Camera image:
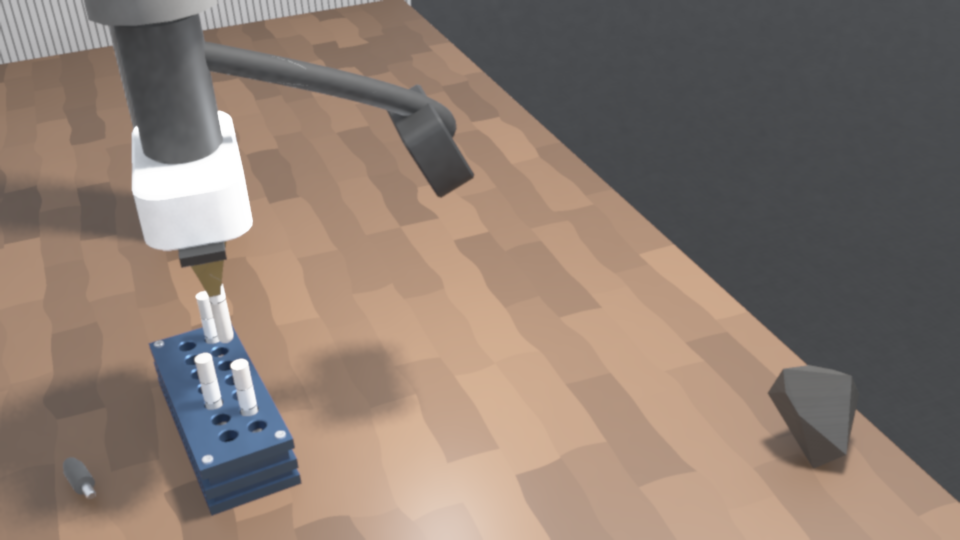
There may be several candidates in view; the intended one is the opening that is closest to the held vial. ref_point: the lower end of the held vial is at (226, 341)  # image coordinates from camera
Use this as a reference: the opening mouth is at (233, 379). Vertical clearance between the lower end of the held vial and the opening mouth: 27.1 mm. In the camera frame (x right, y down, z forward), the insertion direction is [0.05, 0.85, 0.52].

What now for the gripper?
It's lined up and straight, so push it straight in.

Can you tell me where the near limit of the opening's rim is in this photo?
(234, 384)

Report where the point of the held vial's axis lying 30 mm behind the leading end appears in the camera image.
(216, 297)

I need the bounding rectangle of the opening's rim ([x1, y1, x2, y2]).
[224, 373, 242, 384]

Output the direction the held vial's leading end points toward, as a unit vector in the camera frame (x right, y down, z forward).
[0.06, 0.85, 0.53]

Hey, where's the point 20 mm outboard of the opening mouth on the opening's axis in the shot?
(227, 351)

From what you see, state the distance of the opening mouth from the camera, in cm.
64.5 cm

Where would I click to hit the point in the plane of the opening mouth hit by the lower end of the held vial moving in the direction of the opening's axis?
(234, 379)
